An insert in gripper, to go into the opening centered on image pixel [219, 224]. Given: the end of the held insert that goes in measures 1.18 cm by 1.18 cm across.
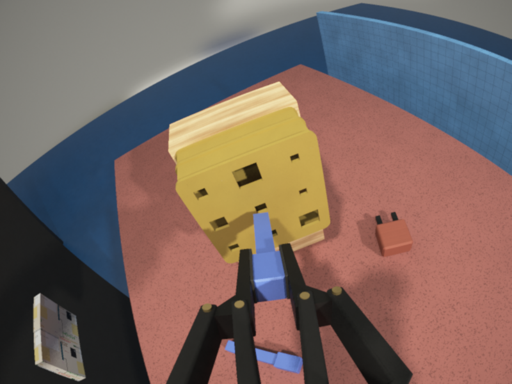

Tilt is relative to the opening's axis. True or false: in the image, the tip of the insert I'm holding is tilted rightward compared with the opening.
True
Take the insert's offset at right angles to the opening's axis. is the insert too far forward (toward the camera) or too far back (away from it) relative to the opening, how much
too far forward, 6.1 mm
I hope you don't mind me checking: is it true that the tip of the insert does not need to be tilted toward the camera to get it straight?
No
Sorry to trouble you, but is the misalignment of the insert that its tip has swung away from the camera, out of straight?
Yes
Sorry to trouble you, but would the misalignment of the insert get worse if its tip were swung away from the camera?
Yes
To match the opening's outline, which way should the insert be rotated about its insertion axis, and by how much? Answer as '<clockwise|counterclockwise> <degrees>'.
counterclockwise 12
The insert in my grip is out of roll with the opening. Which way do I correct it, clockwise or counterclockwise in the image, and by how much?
Counterclockwise, by 12°.
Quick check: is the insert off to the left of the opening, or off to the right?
It's off to the right.
